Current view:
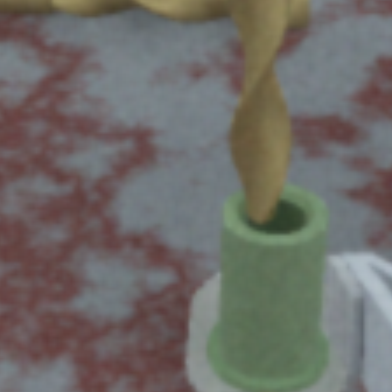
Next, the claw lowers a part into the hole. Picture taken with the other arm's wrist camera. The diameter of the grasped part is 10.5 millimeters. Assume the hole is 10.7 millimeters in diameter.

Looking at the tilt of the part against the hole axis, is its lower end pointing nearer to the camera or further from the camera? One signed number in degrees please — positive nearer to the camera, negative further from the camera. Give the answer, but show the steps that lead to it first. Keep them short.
If it were straight, the part would be seen about 54° from end-on
It's seen about 65° from end-on
Its upper end leans 65 - 54 = 11° further from the camera, so its lower end points nearer to the camera
Answer: 11
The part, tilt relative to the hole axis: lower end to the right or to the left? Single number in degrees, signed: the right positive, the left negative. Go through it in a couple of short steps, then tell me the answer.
Lower end at (260, 209)
30 mm back along its center line: (259, 41)
If it were straight, that would be at (267, 56)
The difference has a component of 9.6 px to the left
At about 6.31 px/mm, that's 9.6 / 6.31 = 1.5 mm
Its upper end leans asin(1.5 / 30) = 3° that way, so its lower end points to the right
Answer: 3
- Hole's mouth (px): (275, 211)
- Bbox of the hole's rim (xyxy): [244, 193, 306, 230]
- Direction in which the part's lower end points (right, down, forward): [0.05, 0.91, 0.41]
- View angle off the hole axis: 54°
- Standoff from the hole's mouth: 1.1 mm
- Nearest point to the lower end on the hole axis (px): (275, 206)
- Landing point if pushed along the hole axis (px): (260, 215)
